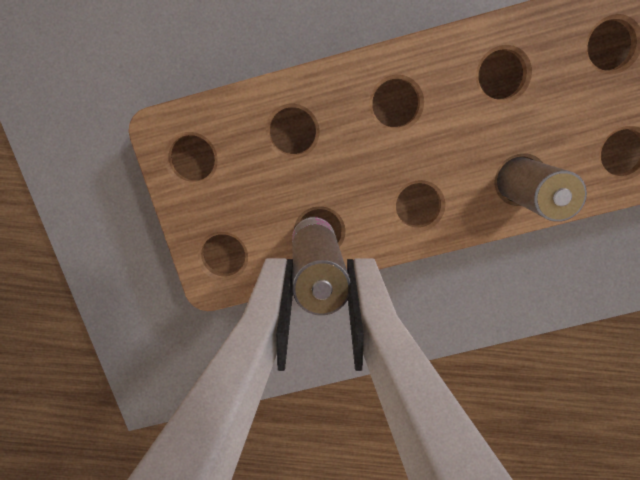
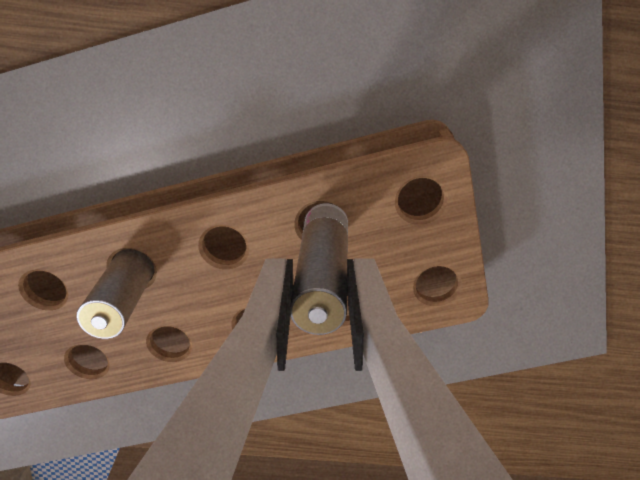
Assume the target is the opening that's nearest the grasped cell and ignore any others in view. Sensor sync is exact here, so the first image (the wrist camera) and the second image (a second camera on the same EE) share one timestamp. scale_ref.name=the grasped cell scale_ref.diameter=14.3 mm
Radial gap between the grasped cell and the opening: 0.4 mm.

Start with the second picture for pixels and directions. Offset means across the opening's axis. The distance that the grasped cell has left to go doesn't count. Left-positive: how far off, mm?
-2.1 mm

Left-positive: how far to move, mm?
2.1 mm

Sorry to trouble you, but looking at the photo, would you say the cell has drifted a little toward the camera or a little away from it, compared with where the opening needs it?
toward

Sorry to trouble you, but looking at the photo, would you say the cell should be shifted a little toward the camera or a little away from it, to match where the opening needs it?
away

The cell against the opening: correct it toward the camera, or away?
away

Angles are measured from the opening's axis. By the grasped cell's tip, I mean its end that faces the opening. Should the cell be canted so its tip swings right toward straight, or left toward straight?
Left
